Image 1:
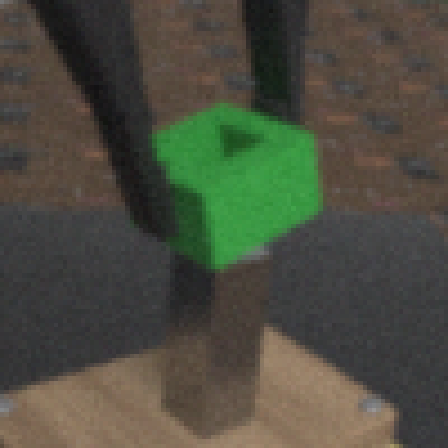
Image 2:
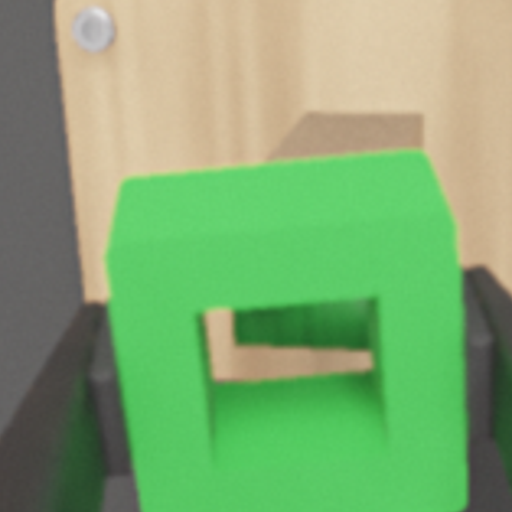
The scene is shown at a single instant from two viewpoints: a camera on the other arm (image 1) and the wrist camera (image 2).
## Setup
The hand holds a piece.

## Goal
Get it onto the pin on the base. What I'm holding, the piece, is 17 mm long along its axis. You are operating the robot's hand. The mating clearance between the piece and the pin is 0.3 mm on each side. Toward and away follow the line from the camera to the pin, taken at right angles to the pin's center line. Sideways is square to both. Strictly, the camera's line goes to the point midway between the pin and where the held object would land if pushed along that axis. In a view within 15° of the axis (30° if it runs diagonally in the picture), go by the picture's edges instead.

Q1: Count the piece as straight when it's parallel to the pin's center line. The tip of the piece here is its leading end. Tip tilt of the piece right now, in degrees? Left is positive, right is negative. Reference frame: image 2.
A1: +14°

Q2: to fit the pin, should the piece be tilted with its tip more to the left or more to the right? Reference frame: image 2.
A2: right

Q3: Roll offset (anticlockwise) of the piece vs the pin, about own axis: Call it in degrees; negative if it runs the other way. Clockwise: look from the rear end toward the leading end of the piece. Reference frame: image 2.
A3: 2

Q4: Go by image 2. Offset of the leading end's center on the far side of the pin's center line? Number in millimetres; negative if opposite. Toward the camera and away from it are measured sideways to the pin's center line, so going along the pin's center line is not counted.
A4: 0.0
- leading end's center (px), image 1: (225, 218)
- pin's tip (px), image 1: (222, 247)
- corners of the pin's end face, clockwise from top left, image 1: (172, 240), (228, 227), (272, 253), (216, 268)
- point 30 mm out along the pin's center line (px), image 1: (236, 108)
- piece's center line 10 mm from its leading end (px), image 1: (218, 174)
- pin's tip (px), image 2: (300, 281)
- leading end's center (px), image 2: (286, 304)
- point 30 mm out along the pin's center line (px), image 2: (226, 408)
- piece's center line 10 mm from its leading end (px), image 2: (291, 351)
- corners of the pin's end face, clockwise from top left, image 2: (224, 208), (372, 211), (374, 352), (232, 346)
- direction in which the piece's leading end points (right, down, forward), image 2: [-0.05, -0.46, 0.89]
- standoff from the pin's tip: 6.6 mm
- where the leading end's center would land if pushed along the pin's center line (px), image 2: (300, 281)
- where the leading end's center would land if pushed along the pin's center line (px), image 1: (222, 247)
